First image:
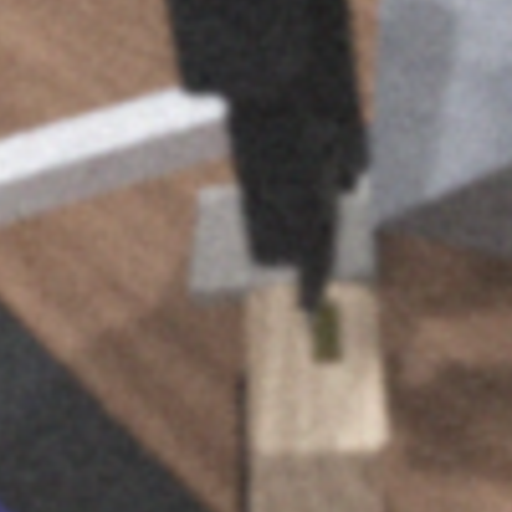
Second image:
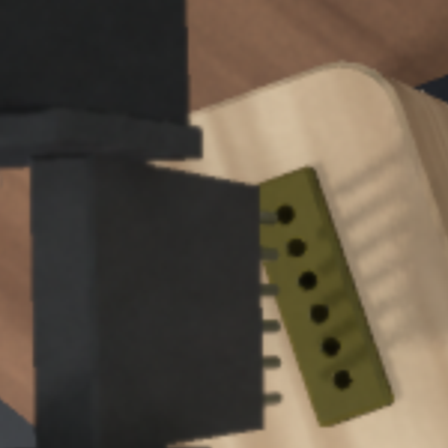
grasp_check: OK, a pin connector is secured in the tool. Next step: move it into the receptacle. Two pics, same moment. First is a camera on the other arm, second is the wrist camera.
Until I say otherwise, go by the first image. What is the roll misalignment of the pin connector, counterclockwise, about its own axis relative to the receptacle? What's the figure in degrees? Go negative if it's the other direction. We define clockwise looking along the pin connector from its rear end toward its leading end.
-18

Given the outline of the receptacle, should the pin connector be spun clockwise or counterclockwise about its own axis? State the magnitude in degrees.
18° counterclockwise

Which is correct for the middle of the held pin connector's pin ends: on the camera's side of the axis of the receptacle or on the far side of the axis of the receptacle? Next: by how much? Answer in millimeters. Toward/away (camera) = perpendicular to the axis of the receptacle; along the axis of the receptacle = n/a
0 mm

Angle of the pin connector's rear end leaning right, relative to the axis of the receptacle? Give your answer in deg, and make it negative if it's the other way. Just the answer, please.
0
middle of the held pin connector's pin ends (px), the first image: (316, 316)
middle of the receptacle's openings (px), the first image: (326, 328)
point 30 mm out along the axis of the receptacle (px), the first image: (330, 204)
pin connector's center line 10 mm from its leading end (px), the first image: (317, 276)
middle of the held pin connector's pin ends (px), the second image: (273, 308)
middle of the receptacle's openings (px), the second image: (313, 296)
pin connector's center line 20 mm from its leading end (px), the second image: (155, 306)
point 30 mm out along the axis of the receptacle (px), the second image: (136, 290)
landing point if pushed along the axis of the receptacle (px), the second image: (288, 308)
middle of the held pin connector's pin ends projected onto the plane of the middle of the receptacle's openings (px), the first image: (316, 329)

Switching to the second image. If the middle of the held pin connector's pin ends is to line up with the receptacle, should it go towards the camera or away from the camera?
towards

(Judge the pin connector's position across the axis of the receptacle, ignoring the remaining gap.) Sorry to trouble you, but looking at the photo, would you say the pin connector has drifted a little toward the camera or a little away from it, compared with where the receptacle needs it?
away

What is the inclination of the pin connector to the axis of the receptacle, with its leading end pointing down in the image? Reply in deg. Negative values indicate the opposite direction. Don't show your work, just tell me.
0

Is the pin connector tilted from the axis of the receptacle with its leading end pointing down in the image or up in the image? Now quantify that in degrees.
0°
